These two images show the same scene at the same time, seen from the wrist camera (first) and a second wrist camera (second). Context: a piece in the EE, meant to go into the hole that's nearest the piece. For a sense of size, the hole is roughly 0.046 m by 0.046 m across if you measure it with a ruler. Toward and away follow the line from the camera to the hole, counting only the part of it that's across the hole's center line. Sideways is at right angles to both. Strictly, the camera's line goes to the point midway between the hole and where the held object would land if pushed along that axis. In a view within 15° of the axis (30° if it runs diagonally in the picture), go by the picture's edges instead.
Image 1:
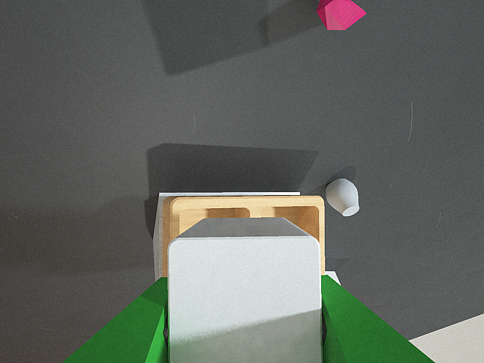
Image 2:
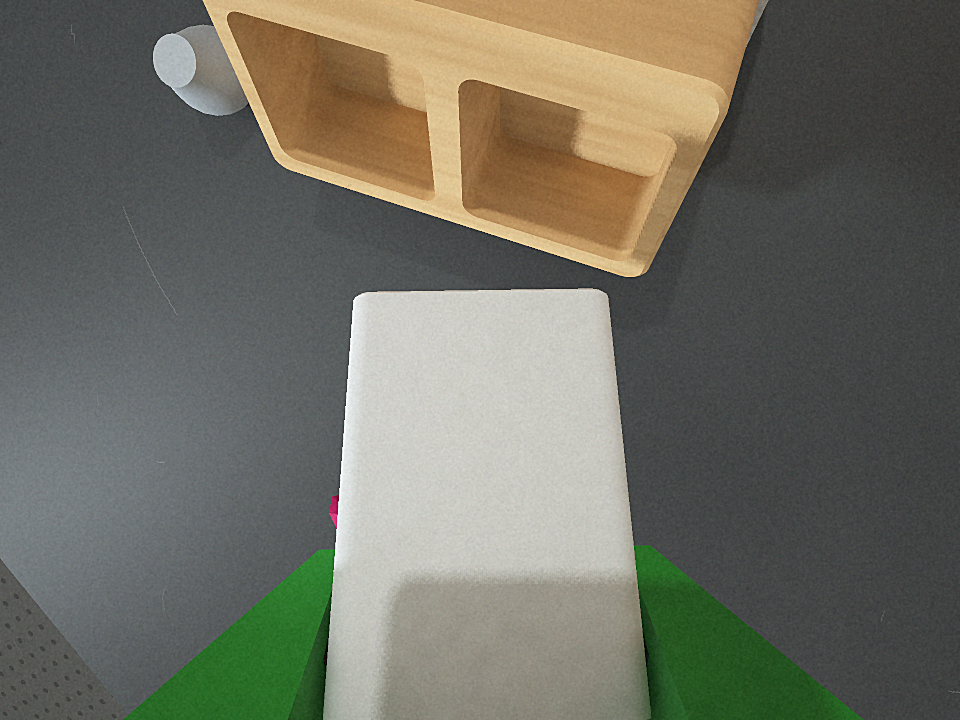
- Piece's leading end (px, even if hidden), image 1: (244, 262)
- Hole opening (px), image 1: (216, 244)
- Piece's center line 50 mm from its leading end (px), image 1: (244, 297)
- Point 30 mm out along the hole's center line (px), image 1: (232, 254)
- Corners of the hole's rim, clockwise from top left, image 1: (179, 209), (250, 207), (250, 278), (179, 286)
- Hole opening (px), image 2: (553, 182)
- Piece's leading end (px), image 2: (481, 341)
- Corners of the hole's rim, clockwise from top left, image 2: (457, 74), (683, 138), (627, 264), (462, 212)
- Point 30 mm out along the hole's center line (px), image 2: (510, 290)
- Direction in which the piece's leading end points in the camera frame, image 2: [-0.01, -0.93, 0.37]
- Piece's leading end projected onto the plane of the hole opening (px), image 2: (548, 176)
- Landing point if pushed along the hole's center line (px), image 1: (218, 247)
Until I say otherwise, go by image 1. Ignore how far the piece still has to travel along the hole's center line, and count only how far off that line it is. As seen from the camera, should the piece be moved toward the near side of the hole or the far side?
near
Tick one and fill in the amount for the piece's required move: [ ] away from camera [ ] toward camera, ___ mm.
Toward camera, 1.9 mm
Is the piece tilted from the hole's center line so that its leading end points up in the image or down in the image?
Up
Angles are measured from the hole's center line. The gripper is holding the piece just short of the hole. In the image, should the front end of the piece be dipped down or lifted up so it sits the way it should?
down
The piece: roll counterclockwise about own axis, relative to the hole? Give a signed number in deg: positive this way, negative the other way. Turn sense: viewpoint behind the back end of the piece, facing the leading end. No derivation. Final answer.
1
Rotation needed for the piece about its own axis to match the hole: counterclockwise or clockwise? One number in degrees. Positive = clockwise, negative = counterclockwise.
1
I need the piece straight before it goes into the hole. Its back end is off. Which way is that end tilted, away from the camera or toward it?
Toward the camera.
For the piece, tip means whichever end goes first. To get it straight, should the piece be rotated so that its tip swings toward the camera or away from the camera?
Toward the camera
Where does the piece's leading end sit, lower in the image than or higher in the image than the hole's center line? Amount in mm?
Lower, 0.4 mm
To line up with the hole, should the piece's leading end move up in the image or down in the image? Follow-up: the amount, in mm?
Up, 0.4 mm
